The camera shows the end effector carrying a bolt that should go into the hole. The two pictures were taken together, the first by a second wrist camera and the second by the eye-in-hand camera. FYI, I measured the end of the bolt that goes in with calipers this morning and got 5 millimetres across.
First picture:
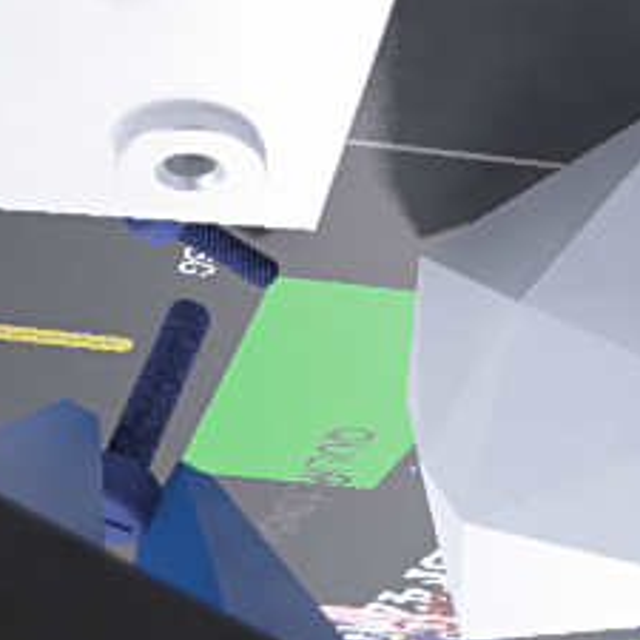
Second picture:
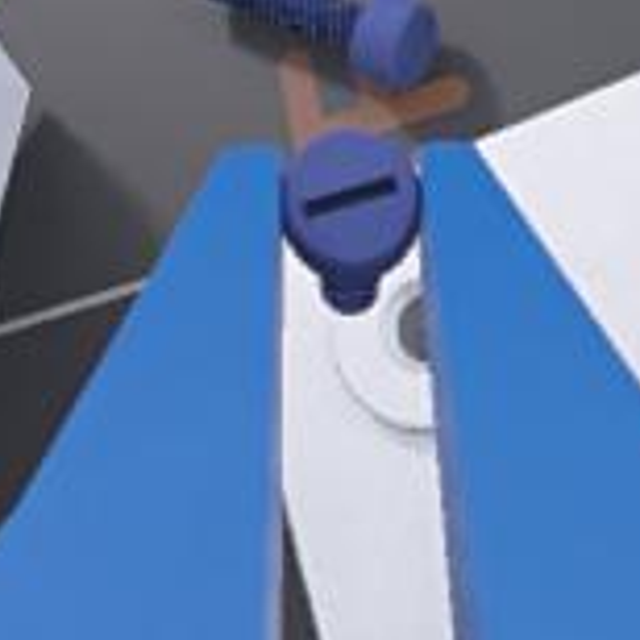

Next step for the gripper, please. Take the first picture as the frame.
Swing the bolt's tail end 17 degrees to the right and 12 degrees further from the camera, pivoting on its tip. Shift the bolt 1 mm to the left and 2 mm further from the camera. Then guide it straight in.
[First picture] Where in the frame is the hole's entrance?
(190, 172)
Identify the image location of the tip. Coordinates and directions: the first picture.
(191, 312)
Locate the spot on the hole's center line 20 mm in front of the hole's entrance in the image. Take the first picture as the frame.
(184, 327)
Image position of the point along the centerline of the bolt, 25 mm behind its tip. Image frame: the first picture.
(111, 495)
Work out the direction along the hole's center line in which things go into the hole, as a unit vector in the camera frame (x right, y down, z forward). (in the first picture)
[0.06, -0.92, 0.38]
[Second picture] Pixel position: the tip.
(349, 285)
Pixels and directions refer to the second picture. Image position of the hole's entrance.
(425, 323)
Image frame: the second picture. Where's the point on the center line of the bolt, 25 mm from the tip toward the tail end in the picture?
(350, 207)
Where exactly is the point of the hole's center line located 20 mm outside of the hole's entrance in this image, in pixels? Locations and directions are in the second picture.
(345, 255)
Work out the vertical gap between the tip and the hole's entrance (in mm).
19 mm
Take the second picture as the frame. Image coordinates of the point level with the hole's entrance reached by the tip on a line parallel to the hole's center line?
(426, 349)
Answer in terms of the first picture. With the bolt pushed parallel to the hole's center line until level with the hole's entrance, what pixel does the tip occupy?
(196, 162)
